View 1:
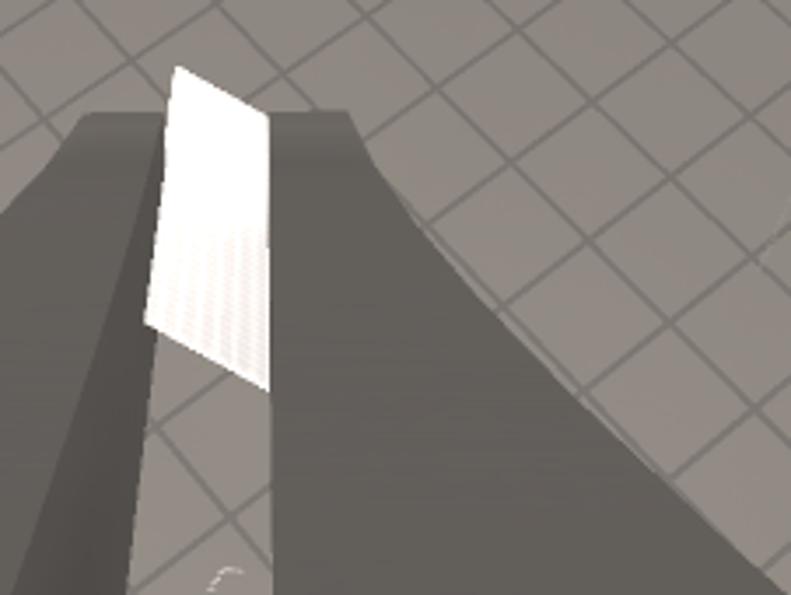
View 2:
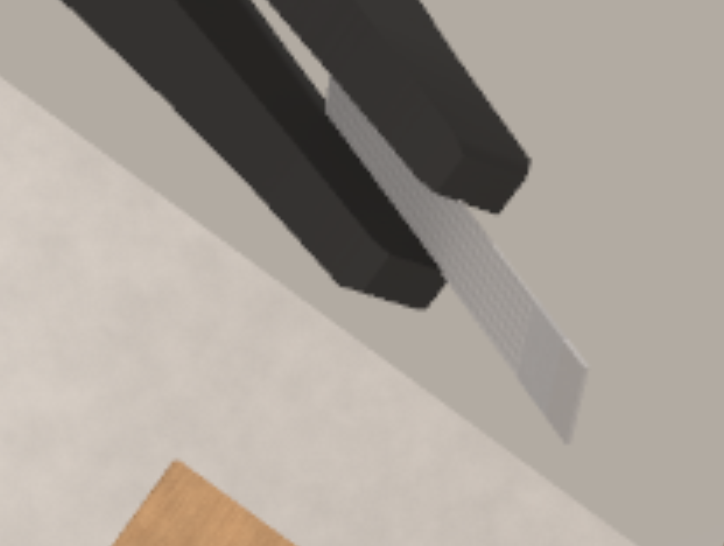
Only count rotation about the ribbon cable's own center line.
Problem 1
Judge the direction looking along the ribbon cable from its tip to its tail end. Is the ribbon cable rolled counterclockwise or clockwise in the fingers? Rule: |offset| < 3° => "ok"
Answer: counterclockwise
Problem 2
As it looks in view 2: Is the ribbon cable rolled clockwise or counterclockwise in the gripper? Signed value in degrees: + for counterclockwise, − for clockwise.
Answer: 31
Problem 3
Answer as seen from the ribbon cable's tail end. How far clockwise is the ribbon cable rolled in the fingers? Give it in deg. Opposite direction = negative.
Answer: 31
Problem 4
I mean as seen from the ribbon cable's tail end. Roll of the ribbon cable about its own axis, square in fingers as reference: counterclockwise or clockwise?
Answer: clockwise
